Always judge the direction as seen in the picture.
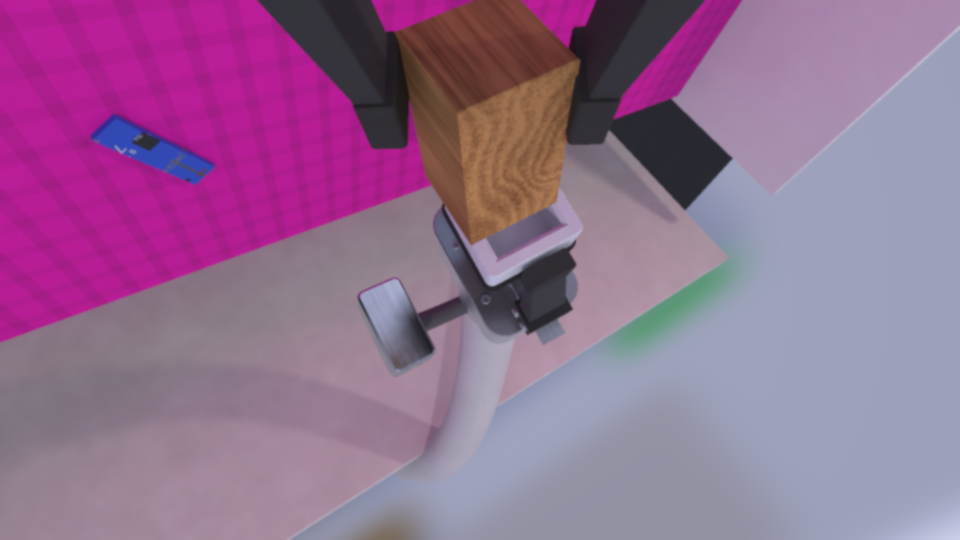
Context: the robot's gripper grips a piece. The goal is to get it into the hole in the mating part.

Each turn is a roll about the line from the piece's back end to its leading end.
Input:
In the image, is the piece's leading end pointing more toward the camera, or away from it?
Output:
Away
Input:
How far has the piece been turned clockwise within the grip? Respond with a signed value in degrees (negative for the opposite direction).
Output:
-29.3
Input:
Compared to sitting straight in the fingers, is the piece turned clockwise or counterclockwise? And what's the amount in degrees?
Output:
Counterclockwise, 29.3°
